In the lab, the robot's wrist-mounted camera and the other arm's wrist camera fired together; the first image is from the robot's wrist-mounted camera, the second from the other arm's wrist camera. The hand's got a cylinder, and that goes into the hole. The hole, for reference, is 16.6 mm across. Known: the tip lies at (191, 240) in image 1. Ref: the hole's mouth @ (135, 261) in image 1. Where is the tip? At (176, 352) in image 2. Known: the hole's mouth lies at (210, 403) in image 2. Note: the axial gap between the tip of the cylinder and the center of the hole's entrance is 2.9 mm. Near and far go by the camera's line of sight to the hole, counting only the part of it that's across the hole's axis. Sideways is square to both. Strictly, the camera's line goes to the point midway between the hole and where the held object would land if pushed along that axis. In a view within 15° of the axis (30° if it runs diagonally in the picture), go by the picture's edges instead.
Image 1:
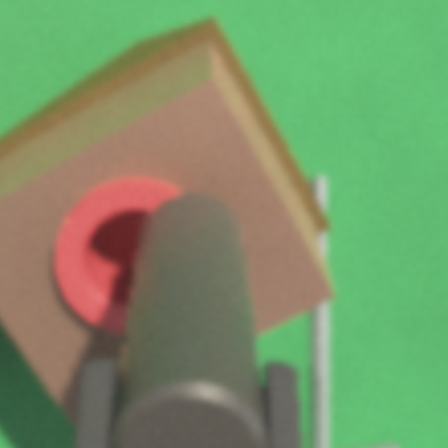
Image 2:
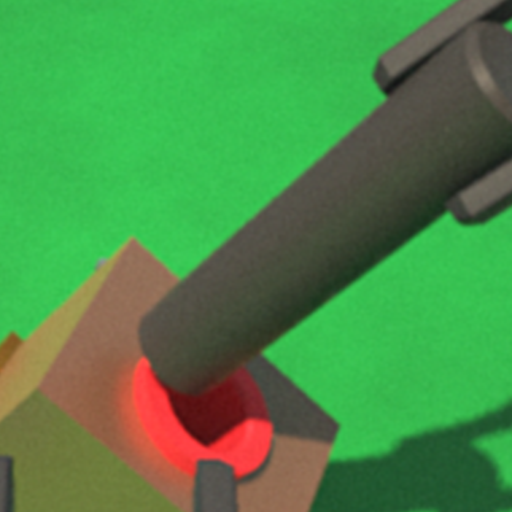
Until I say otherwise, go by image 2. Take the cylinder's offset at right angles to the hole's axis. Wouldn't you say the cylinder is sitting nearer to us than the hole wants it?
Yes
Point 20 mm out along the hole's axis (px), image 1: (128, 309)
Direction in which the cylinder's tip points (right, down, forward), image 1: [0.03, -0.49, 0.87]
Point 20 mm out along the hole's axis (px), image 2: (292, 342)
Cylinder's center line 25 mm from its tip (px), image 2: (280, 267)
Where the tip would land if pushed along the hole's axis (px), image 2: (165, 361)
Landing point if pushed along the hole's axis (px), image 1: (191, 234)
